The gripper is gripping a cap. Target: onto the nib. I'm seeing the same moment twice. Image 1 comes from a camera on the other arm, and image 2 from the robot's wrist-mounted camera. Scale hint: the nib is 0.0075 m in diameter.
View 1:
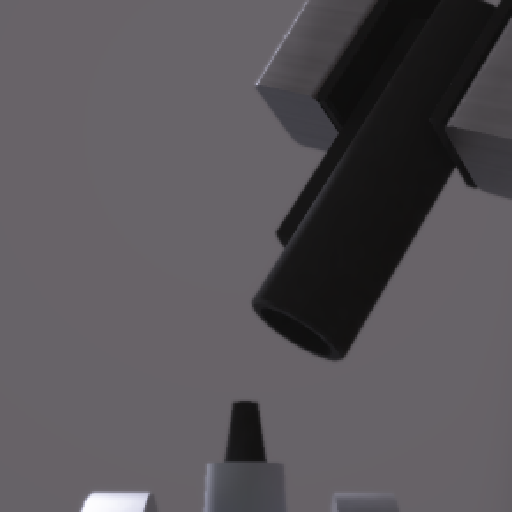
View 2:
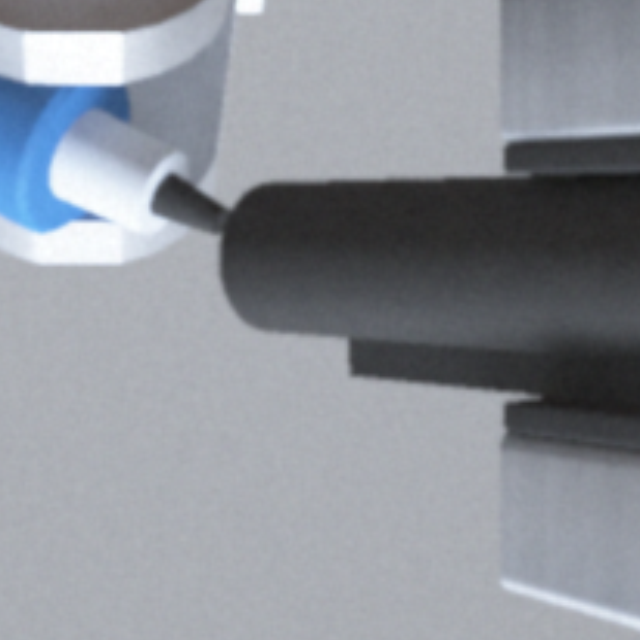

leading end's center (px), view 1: [296, 332]
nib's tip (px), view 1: [245, 402]
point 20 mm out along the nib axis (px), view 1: [245, 187]
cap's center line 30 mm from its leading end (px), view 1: [441, 91]
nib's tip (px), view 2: [221, 221]
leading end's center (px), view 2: [269, 256]
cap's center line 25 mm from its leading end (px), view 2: [592, 265]
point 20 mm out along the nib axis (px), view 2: [463, 338]
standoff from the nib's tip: 7.2 mm
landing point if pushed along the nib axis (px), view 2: [182, 214]
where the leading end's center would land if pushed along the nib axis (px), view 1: [297, 409]
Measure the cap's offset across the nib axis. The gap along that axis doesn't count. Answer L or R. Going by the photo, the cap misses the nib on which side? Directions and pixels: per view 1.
R
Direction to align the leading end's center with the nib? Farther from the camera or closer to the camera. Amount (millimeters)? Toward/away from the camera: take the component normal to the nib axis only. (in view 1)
closer, 5.4 mm
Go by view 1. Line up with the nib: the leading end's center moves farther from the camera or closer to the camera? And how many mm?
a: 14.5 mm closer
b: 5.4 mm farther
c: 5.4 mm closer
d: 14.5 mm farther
c
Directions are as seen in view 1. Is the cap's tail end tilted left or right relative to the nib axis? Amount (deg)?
right, 32 degrees
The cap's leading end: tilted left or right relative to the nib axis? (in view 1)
left
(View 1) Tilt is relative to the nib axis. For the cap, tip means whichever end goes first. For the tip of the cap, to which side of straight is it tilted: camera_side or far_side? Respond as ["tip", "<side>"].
["tip", "camera_side"]
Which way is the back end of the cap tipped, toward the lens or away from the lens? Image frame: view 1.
Away from the lens
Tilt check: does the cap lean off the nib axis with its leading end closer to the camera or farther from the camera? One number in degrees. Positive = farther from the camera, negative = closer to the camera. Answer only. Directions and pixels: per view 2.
27
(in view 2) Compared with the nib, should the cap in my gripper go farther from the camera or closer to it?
It should go farther from the camera.
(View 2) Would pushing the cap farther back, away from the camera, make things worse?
No
